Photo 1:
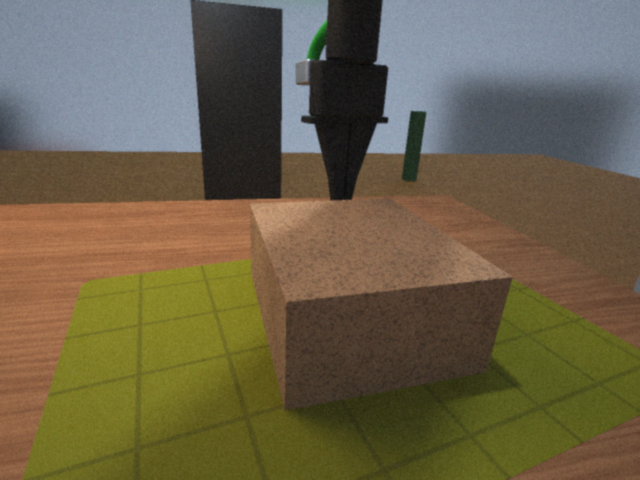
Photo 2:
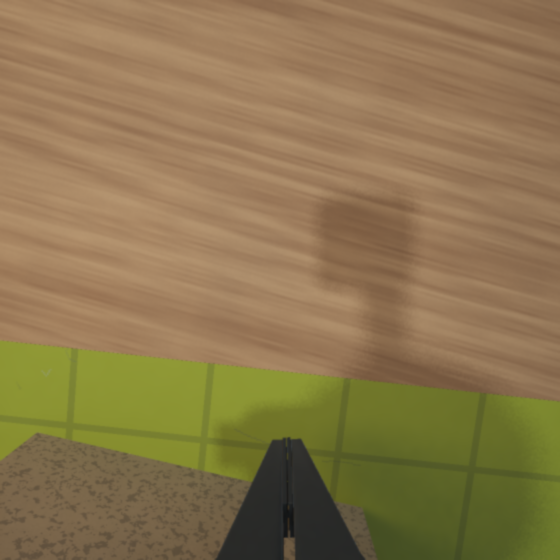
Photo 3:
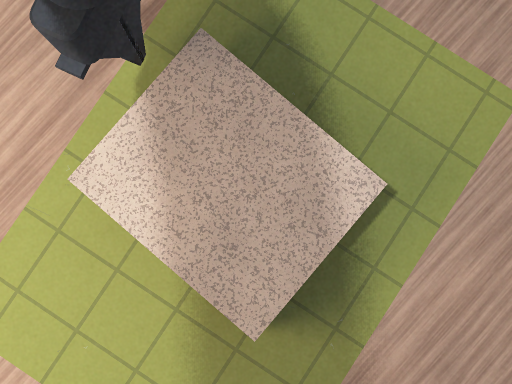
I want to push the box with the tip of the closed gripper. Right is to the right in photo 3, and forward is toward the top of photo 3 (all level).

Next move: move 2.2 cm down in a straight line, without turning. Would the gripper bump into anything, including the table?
No.
